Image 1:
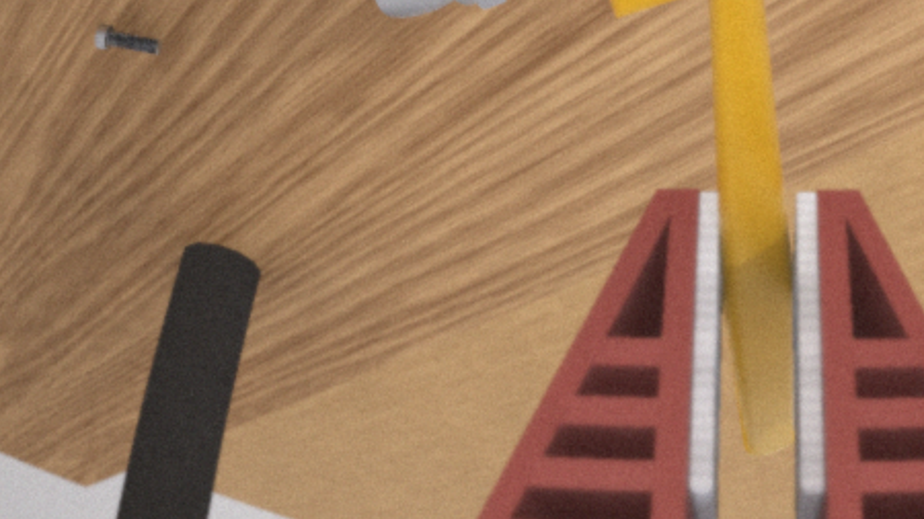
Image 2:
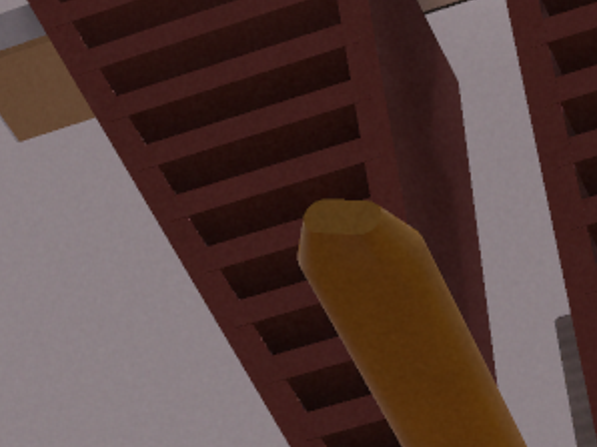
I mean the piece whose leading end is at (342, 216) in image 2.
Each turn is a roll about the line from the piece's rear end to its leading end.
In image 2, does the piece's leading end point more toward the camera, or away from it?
toward
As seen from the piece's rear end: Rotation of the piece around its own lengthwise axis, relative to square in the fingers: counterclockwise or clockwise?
counterclockwise
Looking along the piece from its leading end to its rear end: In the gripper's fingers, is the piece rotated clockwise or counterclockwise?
clockwise
